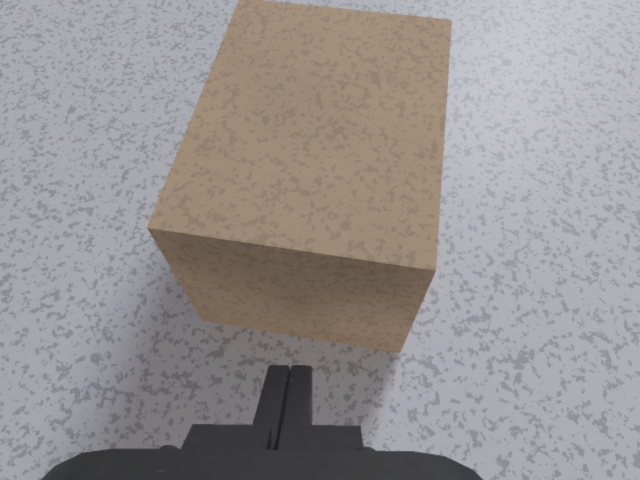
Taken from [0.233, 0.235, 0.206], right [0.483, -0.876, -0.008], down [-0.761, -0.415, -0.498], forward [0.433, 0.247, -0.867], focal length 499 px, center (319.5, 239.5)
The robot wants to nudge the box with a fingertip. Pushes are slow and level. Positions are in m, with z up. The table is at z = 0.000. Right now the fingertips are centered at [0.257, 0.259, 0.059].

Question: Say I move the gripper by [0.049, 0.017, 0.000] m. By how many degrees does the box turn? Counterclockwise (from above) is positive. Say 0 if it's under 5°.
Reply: 0

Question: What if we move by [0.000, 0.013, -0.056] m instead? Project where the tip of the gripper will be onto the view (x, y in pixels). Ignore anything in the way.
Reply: [270, 410]

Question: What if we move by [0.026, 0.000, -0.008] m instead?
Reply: [333, 326]

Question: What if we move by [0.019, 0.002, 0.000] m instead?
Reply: [316, 335]

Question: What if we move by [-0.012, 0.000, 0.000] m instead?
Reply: [268, 431]

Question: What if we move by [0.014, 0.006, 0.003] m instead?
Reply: [296, 338]

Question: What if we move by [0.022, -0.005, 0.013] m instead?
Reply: [342, 321]

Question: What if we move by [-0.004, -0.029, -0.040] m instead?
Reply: [365, 472]

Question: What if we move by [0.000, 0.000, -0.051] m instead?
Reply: [298, 424]
